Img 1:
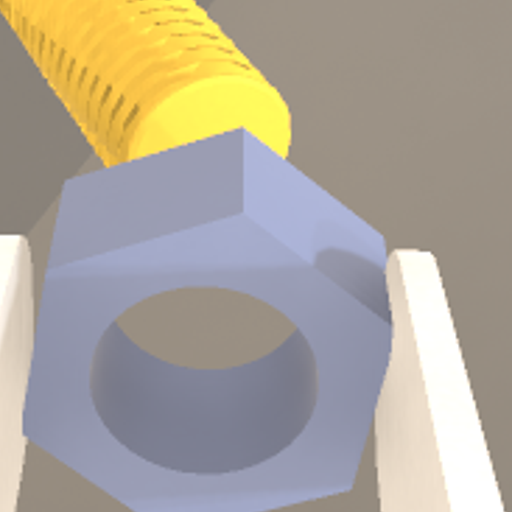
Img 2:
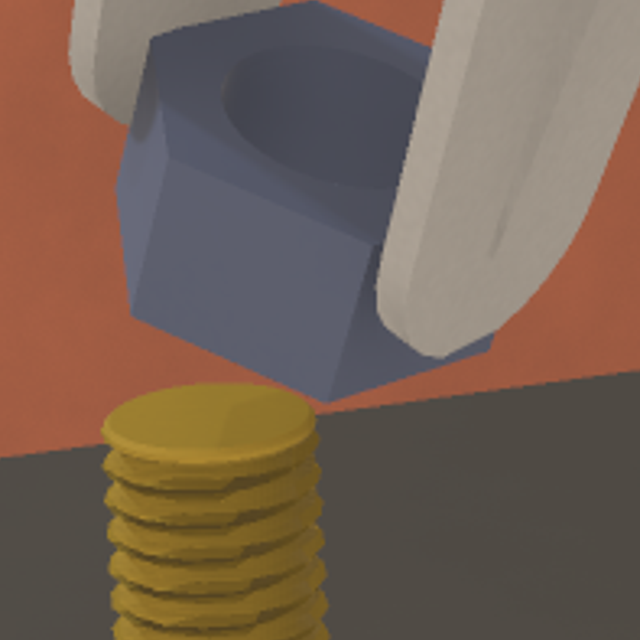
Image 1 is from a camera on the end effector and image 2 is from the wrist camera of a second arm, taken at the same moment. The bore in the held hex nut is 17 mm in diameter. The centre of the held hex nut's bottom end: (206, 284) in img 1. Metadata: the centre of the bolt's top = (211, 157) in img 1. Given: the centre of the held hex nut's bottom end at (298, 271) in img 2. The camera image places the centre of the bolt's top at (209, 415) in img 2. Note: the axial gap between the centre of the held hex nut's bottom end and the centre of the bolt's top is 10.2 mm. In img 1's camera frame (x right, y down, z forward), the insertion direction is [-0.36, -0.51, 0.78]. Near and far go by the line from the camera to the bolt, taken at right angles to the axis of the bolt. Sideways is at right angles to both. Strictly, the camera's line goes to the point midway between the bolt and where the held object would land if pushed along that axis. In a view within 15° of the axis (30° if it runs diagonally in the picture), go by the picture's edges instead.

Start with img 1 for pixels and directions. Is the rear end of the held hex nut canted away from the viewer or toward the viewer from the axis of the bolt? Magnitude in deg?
18.0° toward
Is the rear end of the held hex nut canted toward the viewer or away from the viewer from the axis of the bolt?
toward
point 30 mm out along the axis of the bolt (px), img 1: (384, 372)
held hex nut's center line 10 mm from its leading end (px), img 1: (204, 355)
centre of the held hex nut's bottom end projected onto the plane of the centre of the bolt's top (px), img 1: (159, 216)
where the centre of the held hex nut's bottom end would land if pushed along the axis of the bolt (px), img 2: (304, 407)
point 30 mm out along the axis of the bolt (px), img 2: (185, 2)
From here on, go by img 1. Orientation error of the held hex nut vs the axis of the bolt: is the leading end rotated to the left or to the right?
right
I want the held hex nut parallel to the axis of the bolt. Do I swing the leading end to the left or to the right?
left
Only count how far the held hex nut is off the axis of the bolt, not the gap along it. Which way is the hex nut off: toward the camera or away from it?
Away from the camera, 1.8 mm.
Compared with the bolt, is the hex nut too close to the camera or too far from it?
Too far
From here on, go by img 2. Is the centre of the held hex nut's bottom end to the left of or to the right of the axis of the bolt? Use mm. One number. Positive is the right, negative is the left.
6.9
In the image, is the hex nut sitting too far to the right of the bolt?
Yes
